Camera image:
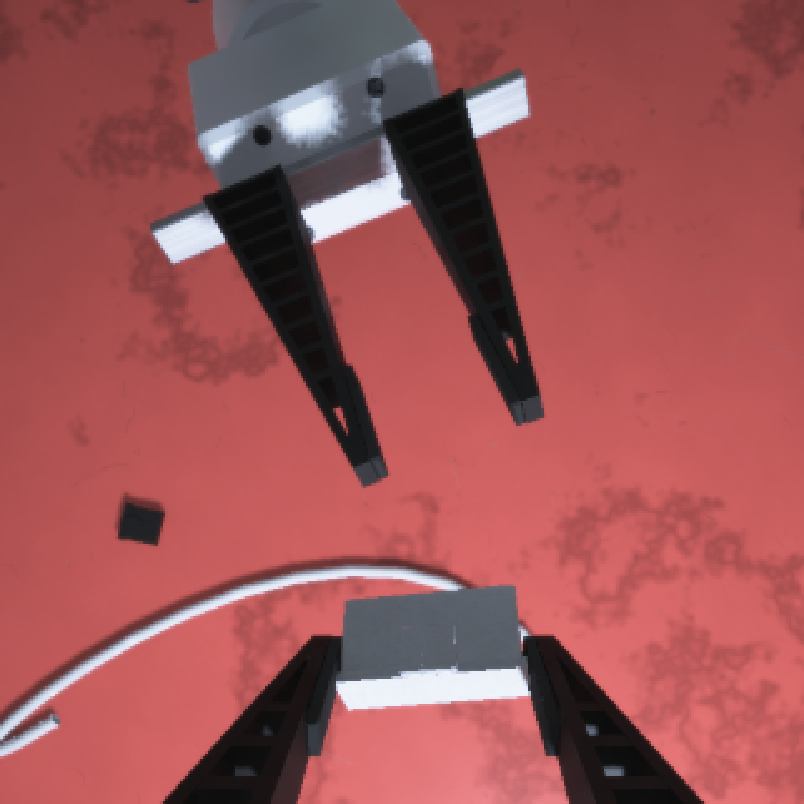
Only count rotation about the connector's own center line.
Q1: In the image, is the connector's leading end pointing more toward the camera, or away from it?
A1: away

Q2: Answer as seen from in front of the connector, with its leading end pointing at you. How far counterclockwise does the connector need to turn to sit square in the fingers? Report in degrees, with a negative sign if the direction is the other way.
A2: 9

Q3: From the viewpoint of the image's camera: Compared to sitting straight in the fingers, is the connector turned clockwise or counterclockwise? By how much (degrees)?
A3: 9° counterclockwise

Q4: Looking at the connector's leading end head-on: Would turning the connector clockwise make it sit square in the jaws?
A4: no

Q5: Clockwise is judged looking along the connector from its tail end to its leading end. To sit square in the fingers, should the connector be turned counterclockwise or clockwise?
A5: clockwise
